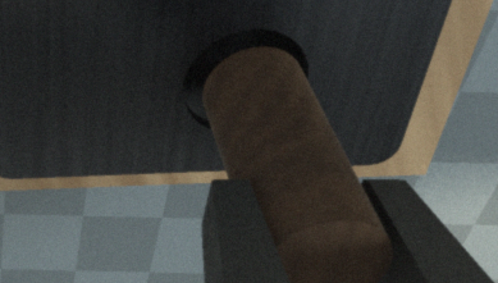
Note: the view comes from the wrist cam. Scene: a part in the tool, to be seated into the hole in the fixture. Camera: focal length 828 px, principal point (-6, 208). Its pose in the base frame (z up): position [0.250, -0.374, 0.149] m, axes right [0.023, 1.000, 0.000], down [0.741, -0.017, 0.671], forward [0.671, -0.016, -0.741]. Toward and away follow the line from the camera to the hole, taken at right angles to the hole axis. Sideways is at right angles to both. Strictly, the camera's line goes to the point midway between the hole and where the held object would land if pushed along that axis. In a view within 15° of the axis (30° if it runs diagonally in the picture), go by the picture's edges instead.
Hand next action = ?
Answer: Move the part 2 mm towards the camera. Then guide it straight in.
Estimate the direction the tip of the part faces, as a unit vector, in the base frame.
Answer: [0.00, -0.01, -1.00]
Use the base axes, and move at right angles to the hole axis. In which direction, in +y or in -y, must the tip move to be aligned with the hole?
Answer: -y
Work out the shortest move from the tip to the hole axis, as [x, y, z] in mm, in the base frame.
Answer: [-1.2, -1.5, 0.0]
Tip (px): (252, 89)
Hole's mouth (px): (245, 83)
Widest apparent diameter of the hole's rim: 130 px
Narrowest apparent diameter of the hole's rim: 98 px
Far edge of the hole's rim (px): (262, 127)
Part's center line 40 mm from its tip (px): (317, 245)
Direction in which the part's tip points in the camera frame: [-0.01, -0.67, 0.74]
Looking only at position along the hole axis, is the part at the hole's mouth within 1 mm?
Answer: Yes
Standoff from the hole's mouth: 0 mm
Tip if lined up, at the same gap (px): (245, 84)
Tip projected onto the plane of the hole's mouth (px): (252, 89)
